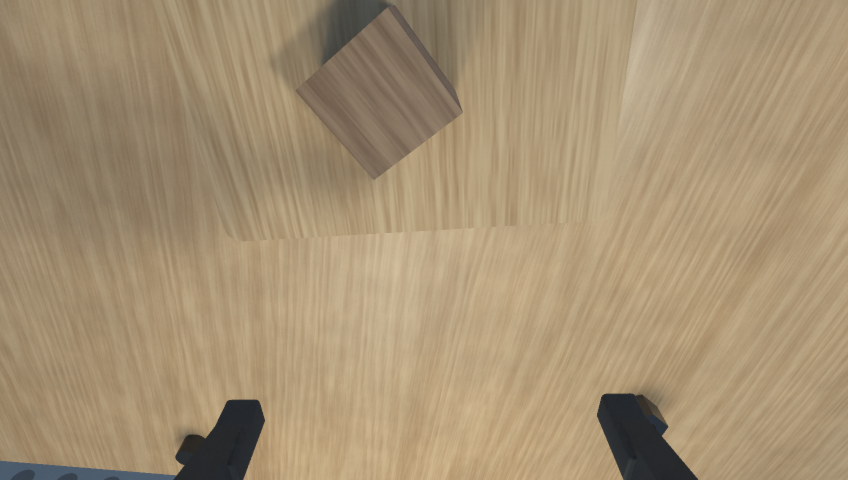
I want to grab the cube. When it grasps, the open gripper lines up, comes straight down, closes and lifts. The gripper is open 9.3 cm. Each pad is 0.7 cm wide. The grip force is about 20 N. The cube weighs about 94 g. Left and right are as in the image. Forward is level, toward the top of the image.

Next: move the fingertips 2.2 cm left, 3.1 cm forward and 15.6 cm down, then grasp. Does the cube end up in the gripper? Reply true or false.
false

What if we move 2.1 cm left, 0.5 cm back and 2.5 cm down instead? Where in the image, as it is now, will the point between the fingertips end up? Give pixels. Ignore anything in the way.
(366, 357)

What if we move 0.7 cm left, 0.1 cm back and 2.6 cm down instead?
(409, 345)
